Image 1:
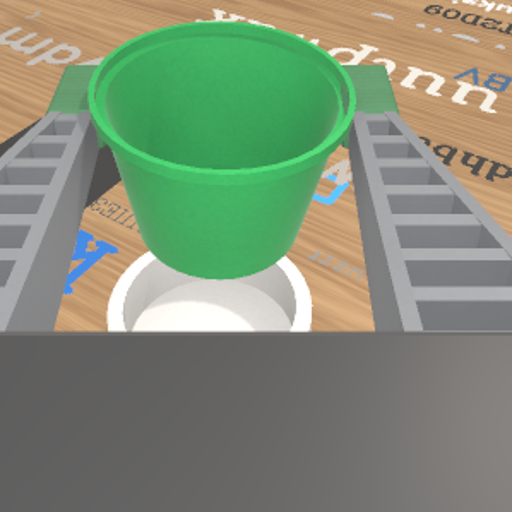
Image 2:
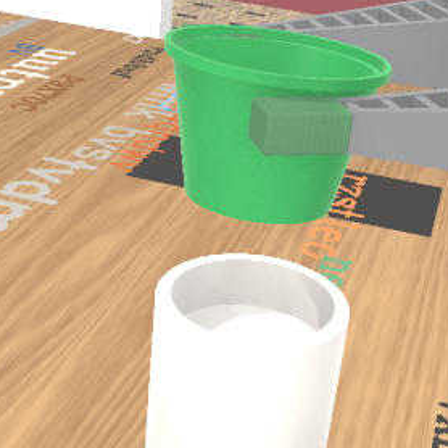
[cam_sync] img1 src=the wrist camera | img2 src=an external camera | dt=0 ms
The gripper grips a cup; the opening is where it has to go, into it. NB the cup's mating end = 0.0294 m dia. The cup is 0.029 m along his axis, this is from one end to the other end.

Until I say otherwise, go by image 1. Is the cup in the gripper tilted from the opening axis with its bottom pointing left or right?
left
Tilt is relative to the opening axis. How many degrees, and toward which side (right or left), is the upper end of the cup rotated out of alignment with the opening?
3° to the right
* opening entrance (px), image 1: x=210, y=302
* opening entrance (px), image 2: x=253, y=297
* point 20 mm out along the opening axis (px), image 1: x=206, y=227
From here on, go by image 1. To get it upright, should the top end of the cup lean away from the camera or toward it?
away
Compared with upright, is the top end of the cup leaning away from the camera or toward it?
toward
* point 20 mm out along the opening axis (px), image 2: x=263, y=210
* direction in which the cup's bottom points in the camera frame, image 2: [-0.13, 0.90, 0.41]
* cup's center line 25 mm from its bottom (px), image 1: x=222, y=107
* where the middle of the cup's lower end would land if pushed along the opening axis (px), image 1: x=222, y=300
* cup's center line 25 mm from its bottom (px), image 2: x=275, y=72
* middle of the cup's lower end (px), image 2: x=258, y=196
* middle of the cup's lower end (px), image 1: x=219, y=217
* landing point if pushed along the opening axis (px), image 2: x=246, y=292
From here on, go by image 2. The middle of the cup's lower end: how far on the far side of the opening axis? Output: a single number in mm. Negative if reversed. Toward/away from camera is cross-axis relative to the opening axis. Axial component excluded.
+2.0
